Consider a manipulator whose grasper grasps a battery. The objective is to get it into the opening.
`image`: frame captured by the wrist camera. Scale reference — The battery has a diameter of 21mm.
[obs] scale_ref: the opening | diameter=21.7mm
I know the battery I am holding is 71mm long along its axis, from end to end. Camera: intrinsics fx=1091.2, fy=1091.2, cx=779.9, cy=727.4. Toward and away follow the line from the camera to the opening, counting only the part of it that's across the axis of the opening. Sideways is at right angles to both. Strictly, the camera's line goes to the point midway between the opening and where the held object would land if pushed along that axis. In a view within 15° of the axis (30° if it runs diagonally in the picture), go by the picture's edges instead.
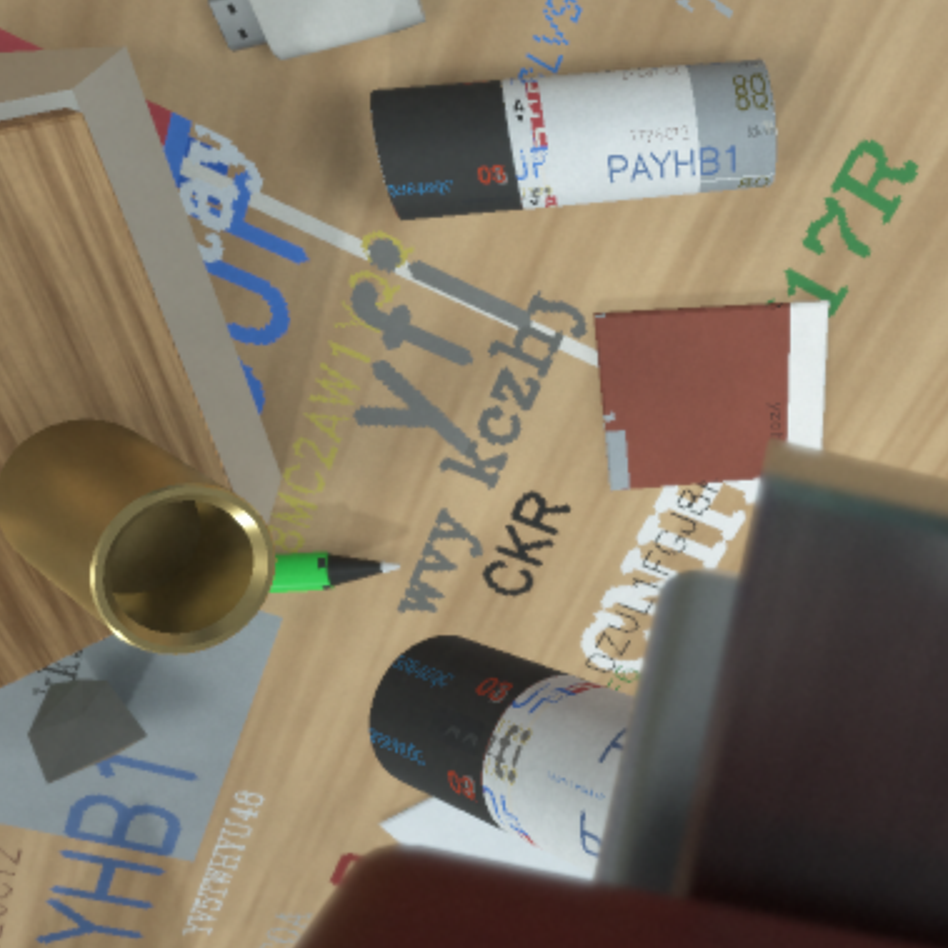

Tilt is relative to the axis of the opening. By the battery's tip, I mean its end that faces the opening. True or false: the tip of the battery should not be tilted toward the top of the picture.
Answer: False
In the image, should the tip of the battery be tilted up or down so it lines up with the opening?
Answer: up
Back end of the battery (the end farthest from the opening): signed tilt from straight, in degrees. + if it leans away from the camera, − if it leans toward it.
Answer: -6°
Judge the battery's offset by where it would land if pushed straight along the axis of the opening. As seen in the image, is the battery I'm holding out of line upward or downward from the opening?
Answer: upward
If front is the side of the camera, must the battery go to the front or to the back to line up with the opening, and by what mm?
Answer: To the front, 5.0 mm.
